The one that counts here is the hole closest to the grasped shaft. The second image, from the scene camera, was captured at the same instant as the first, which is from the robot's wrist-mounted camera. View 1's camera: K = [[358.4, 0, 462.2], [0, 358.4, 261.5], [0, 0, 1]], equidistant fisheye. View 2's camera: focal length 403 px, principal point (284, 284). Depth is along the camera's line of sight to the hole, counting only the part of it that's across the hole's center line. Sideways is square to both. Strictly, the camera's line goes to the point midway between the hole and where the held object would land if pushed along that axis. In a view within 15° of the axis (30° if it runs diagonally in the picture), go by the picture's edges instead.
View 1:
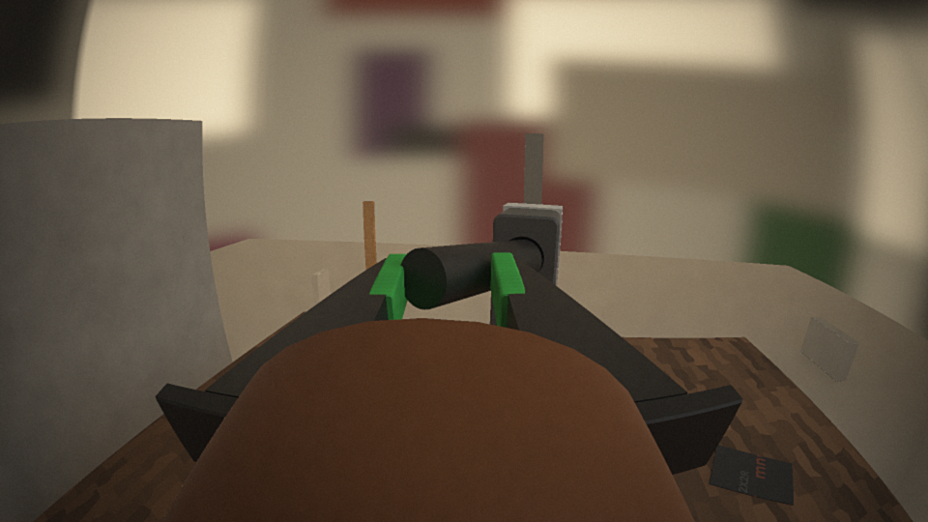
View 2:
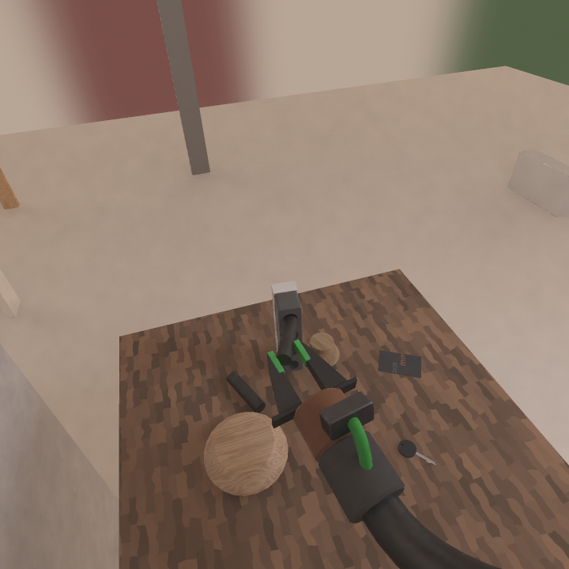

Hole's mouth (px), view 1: (522, 258)
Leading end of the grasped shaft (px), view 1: (523, 259)
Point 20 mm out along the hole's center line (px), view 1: (517, 267)
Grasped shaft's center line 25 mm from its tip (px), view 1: (502, 263)
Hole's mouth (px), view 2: (289, 319)
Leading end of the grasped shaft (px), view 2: (291, 321)
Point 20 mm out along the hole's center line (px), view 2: (292, 328)
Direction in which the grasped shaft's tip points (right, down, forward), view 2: [0.14, -0.55, 0.82]
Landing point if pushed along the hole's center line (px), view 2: (290, 319)
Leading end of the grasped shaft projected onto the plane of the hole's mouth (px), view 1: (524, 257)

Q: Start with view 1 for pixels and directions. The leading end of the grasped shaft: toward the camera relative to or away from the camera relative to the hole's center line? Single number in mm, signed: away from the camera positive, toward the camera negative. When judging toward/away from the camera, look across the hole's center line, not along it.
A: -0.7

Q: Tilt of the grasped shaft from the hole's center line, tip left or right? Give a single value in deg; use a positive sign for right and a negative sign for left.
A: 19.4

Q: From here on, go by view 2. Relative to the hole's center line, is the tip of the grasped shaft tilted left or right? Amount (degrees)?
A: Right, 16.6°
